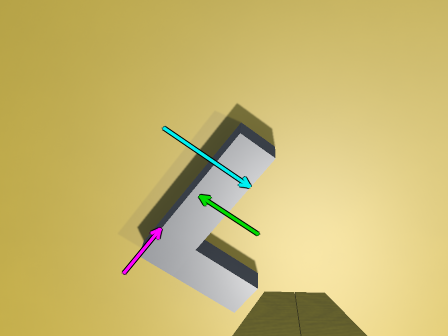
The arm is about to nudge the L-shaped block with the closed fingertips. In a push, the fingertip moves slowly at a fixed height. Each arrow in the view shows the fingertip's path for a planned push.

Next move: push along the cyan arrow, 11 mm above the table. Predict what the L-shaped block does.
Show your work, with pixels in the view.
The push goes from (164, 128) to (249, 186).
In the view, it goes mostly right.
The center of mass is at (209, 226).
The push's line passes above the center of mass.
Pushing right, above the center of mass, turns it clockwise.
Answer: It slides, and turns clockwise by about 30° (seen from above).
